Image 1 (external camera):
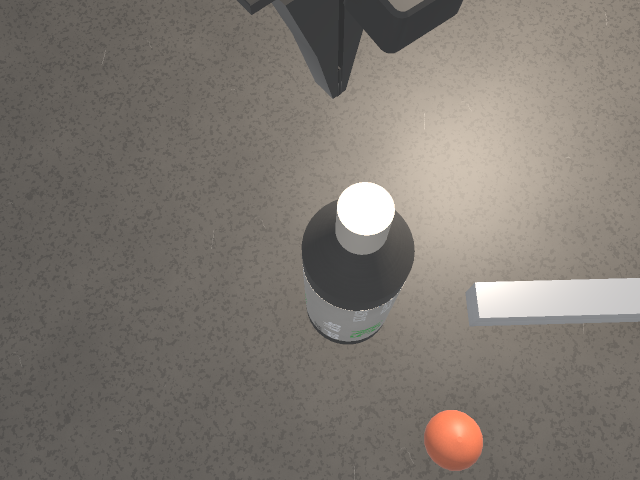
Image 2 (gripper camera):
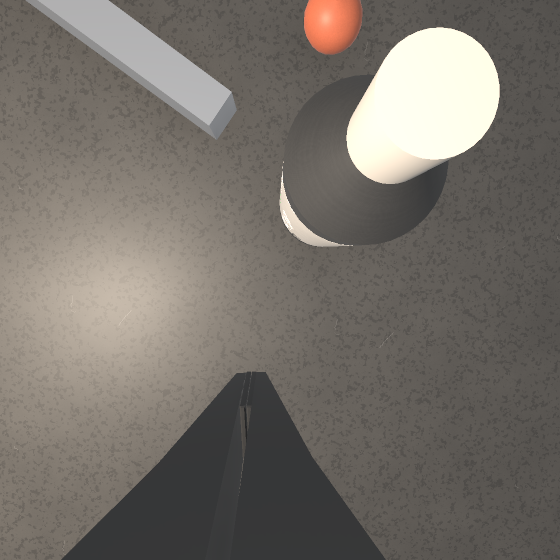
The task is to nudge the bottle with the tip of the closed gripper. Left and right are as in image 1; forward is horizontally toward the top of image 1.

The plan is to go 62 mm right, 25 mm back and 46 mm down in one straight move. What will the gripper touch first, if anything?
Nothing
